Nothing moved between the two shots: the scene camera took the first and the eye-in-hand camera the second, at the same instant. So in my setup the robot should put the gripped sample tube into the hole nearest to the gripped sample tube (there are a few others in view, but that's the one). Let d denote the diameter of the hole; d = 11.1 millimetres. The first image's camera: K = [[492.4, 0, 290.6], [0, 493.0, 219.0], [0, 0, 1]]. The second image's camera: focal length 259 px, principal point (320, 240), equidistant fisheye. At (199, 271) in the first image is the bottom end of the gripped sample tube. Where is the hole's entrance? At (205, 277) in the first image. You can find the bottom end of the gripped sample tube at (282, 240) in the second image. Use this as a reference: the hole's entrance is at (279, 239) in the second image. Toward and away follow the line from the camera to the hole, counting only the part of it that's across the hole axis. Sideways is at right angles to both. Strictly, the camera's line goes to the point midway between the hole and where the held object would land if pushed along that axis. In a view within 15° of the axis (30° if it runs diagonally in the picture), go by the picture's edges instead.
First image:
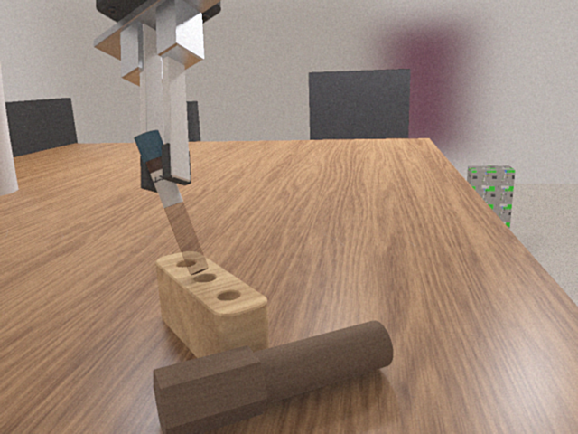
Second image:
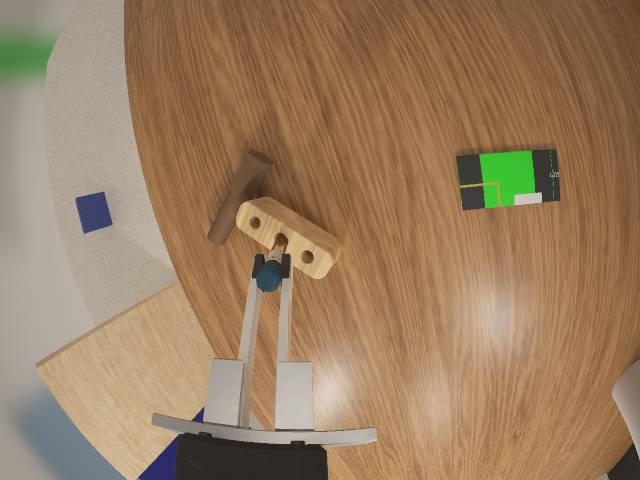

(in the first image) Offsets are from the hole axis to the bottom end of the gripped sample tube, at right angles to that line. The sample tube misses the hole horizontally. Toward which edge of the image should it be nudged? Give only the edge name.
right
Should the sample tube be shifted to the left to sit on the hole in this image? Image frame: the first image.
No
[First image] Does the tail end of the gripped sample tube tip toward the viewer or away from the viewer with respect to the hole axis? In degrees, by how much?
away, 13.7 deg
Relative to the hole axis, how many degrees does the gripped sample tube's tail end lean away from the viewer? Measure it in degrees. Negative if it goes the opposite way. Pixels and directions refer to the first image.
13.7
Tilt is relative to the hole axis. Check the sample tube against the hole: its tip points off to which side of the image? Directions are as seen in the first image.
Right
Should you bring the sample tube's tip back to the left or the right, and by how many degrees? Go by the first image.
The left, 15.7°
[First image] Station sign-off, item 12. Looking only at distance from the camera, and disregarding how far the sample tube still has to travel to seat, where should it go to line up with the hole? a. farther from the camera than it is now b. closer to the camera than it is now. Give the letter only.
b
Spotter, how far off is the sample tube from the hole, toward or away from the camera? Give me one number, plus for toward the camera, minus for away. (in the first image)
-2.3 mm
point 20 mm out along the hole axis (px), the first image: (202, 241)
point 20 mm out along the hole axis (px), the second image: (267, 246)
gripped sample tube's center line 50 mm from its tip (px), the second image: (273, 264)
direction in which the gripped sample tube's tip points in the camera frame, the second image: [-0.04, -0.28, 0.96]
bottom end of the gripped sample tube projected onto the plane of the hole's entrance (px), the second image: (283, 239)
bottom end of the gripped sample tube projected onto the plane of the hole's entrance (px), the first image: (200, 276)
